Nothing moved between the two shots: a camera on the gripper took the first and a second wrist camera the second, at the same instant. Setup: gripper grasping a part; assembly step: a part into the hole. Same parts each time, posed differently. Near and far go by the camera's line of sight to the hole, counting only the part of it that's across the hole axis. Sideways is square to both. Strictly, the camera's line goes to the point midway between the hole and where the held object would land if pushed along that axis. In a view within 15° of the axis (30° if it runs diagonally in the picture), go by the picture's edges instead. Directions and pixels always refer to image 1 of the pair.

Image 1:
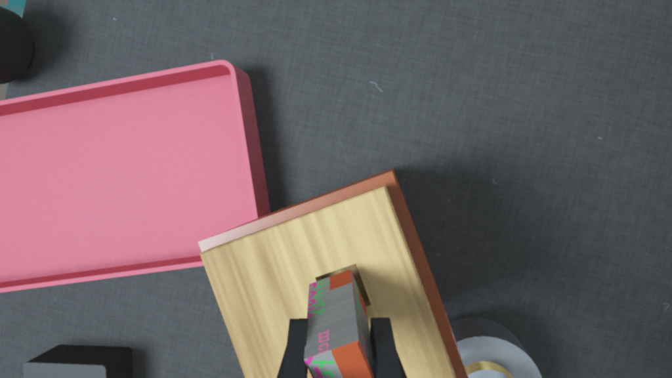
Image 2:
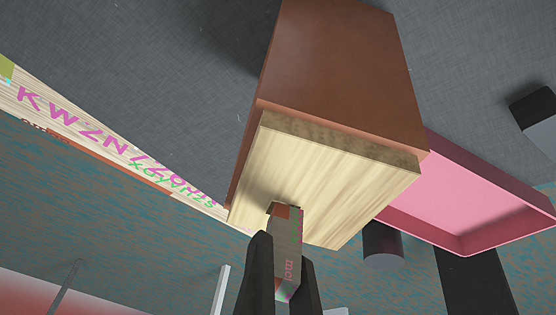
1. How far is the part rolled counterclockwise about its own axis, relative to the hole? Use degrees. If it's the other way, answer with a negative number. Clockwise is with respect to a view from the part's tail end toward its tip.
0.3

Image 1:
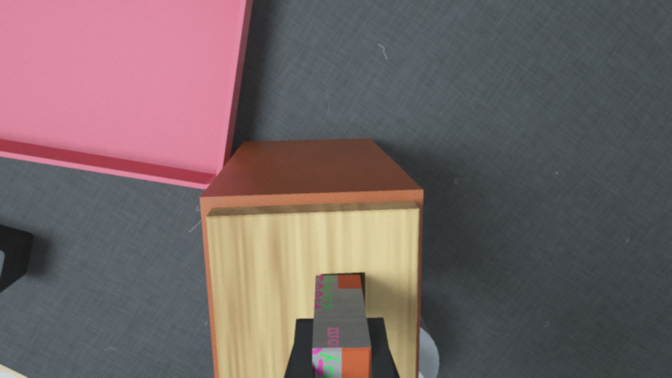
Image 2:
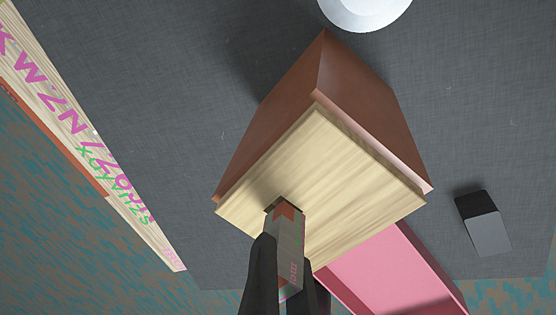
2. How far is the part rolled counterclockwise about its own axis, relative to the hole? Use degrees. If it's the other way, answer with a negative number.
-0.8
